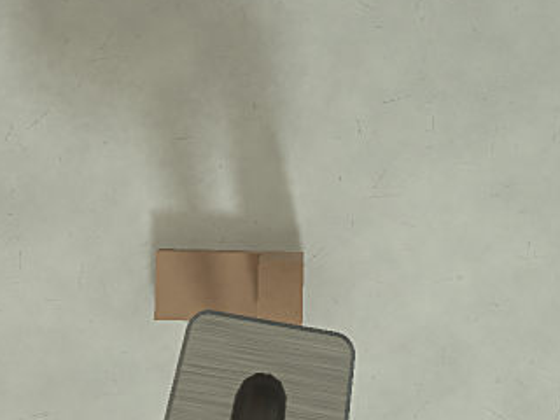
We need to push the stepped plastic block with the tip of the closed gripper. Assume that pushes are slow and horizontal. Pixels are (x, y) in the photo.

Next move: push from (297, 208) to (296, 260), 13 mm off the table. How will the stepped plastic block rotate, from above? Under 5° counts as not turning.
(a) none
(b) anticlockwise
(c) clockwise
c
